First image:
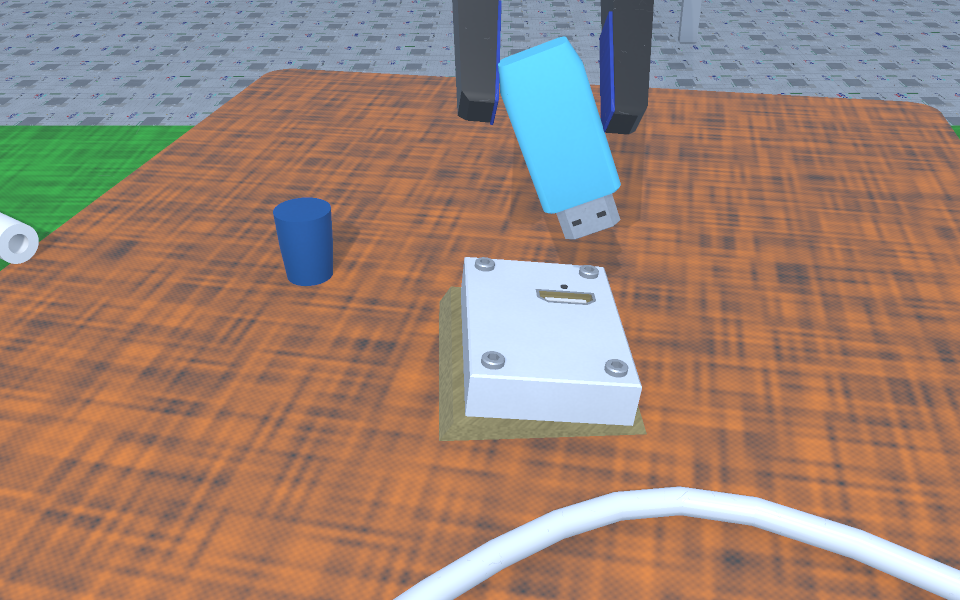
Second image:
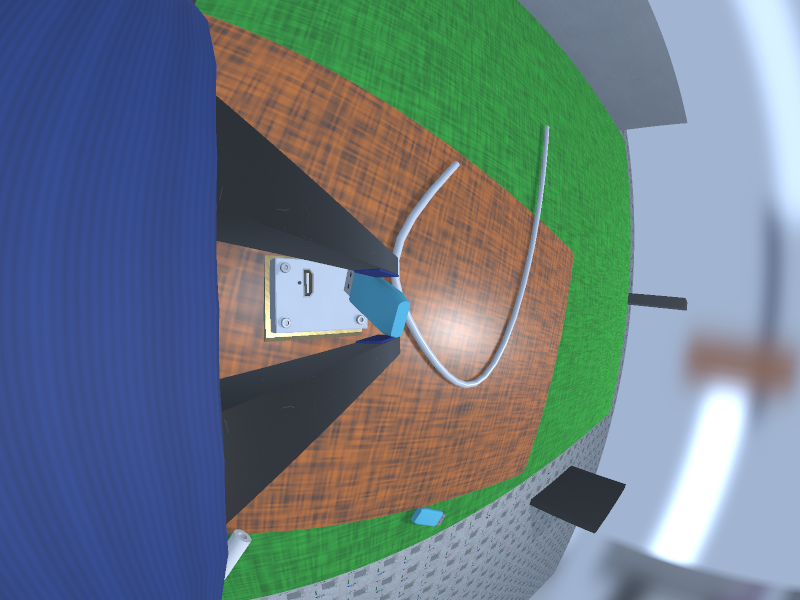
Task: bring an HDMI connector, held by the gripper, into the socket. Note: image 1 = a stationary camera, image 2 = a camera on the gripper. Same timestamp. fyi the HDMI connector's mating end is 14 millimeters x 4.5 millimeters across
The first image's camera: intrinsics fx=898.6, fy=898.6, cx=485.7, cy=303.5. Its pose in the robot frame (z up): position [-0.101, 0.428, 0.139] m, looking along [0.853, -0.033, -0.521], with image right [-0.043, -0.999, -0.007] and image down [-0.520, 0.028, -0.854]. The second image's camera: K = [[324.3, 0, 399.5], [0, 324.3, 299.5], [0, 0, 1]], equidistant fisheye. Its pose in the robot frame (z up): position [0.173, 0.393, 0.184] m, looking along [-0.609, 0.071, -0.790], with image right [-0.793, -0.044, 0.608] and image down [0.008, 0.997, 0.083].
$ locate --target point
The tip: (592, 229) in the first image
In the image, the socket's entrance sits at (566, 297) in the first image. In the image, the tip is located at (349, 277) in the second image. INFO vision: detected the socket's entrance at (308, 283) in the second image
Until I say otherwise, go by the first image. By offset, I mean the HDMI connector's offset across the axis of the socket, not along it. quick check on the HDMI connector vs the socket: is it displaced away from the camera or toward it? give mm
toward the camera, 11.5 mm

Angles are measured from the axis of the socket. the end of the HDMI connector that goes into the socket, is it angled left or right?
right

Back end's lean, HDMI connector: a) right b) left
b

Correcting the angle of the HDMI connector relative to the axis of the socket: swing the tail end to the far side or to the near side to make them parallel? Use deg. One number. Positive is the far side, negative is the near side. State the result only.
5
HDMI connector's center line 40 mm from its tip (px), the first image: (541, 77)
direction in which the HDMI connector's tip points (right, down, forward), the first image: [0.34, 0.80, 0.49]
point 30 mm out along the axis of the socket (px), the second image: (331, 278)
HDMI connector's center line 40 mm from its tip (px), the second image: (392, 313)
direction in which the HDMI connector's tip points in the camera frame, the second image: [-0.55, -0.42, 0.73]
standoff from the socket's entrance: 26.6 mm
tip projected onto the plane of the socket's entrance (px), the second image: (327, 281)
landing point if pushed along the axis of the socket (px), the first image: (575, 321)
